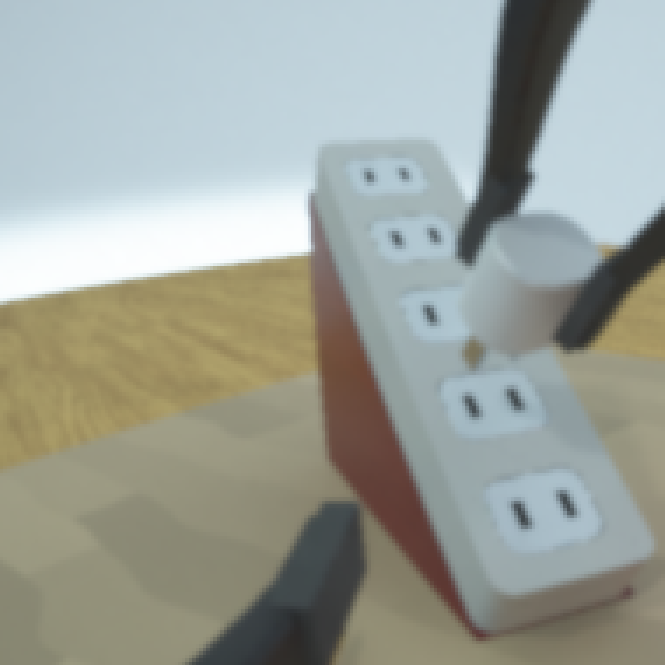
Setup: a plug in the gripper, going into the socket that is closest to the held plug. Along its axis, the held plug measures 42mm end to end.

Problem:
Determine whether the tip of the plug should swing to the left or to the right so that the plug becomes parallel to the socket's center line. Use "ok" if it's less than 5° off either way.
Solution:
Right
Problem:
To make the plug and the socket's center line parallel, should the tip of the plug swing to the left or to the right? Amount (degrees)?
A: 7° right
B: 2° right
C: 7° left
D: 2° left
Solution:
A
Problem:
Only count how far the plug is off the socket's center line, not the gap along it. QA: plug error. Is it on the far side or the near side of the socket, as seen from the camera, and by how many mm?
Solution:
Far side, 2.7 mm
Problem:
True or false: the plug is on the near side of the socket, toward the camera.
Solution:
False
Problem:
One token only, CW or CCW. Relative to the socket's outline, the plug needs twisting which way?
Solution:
CW
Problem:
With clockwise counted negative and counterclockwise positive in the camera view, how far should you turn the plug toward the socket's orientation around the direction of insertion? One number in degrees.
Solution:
-11°
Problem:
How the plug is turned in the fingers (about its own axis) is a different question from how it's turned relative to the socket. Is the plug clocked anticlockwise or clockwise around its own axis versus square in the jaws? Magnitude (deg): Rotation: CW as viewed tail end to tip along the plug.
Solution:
Clockwise, 19°
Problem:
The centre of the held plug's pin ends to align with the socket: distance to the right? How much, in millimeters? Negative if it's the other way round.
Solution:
4.8
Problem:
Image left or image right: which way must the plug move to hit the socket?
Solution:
Image right
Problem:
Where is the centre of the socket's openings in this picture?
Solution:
(493, 402)
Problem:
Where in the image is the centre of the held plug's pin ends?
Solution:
(489, 358)
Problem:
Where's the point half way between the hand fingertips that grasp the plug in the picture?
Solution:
(524, 293)
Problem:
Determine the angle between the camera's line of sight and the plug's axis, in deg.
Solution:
42°
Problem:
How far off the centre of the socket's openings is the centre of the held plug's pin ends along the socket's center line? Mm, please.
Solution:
12.7 mm
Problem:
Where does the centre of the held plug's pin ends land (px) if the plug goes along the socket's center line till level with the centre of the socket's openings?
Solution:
(479, 389)
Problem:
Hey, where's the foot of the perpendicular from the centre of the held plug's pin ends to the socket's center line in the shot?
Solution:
(504, 371)
